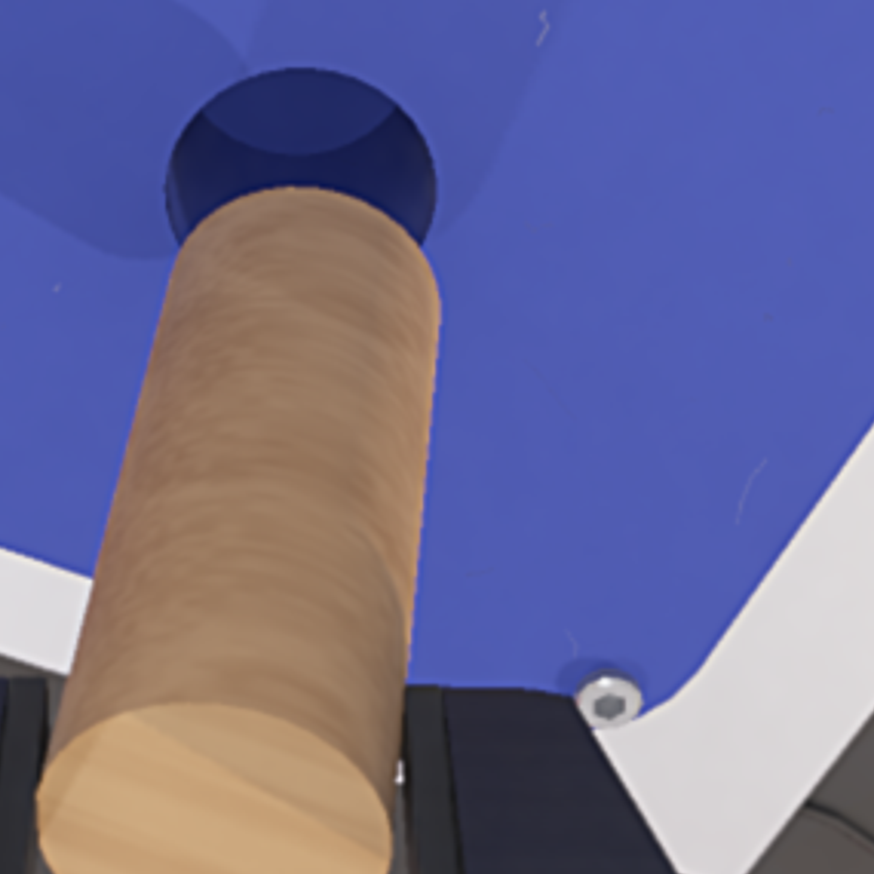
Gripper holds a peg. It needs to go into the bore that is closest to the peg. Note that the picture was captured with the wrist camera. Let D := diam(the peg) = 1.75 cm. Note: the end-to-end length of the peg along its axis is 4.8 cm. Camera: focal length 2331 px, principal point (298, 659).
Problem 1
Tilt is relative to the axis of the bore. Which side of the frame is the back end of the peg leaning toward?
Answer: Left
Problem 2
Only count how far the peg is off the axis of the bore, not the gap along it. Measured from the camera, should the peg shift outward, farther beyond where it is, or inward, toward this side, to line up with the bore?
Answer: Inward
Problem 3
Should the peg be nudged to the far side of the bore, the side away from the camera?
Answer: No
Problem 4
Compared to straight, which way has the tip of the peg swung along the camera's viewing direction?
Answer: Toward the camera
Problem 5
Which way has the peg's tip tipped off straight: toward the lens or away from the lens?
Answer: Toward the lens, by 2°.
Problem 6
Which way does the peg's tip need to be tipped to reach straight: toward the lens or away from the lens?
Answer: Away from the lens, by 2°.
